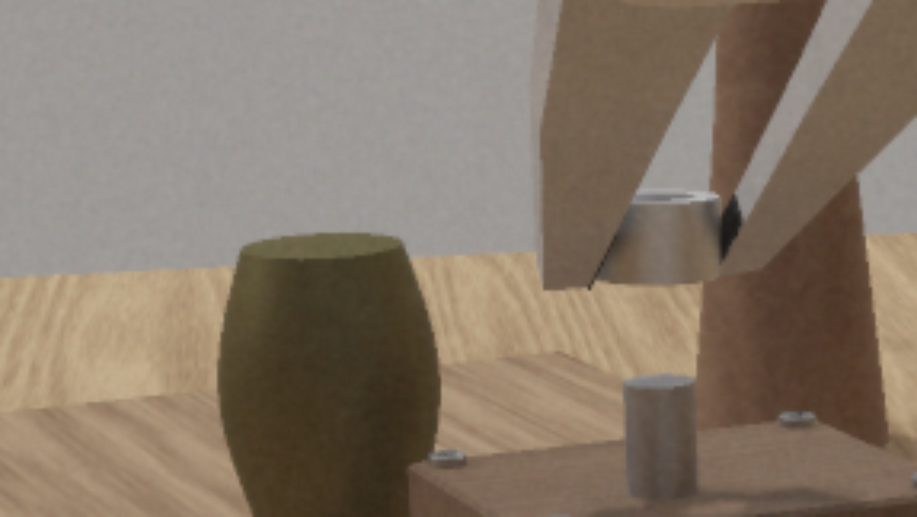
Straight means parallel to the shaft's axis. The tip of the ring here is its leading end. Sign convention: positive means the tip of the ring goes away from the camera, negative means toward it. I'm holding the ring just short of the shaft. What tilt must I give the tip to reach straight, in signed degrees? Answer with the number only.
3
